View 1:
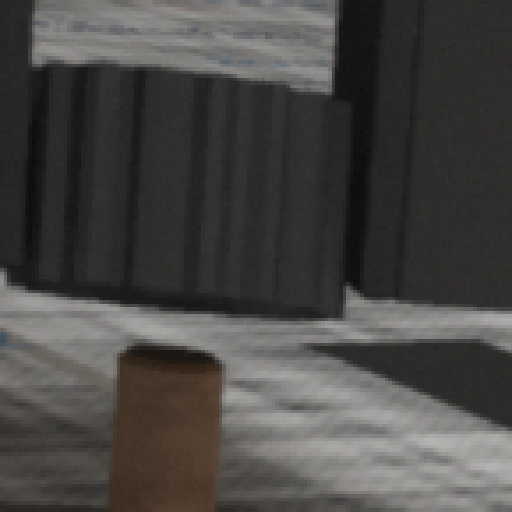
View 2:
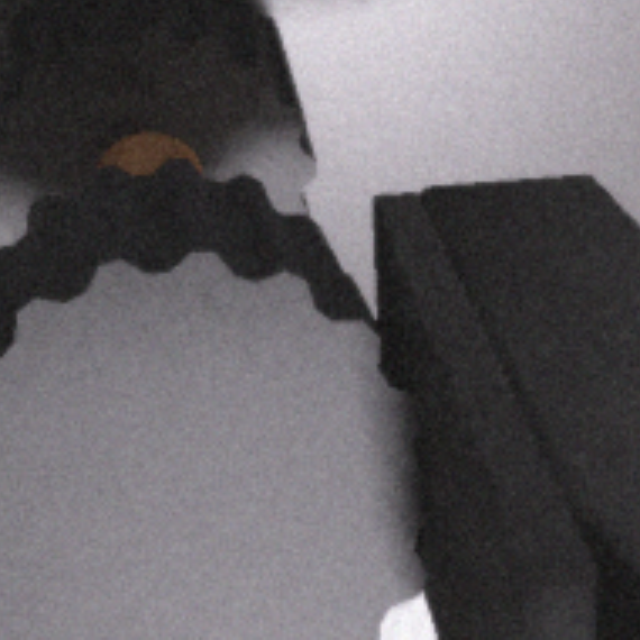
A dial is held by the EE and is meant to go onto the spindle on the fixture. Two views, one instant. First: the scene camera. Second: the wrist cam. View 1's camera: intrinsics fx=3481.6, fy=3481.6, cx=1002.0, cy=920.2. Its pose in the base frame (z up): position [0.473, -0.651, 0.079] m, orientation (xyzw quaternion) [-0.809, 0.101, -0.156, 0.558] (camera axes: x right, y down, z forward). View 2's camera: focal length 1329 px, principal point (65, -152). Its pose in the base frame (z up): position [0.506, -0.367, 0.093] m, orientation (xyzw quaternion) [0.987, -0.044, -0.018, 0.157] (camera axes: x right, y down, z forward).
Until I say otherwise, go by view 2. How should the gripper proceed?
Tilt the dial's tail end 15 degrees away from the viewer, pivoting on its leading end. Then push it straight on.
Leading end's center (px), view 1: (176, 301)
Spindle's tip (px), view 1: (171, 353)
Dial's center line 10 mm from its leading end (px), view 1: (185, 150)
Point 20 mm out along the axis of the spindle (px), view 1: (190, 51)
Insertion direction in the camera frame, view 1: [-0.14, 0.93, 0.33]
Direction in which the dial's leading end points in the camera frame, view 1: [-0.08, 0.99, 0.09]
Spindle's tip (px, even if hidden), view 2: (159, 316)
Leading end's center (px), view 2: (163, 359)
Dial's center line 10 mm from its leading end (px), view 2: (177, 455)
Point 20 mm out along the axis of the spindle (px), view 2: (180, 623)
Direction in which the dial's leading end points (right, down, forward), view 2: [0.01, -0.06, 1.00]
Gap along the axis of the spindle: 3.5 mm
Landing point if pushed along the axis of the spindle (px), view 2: (160, 317)
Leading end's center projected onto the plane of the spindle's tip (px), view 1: (173, 354)
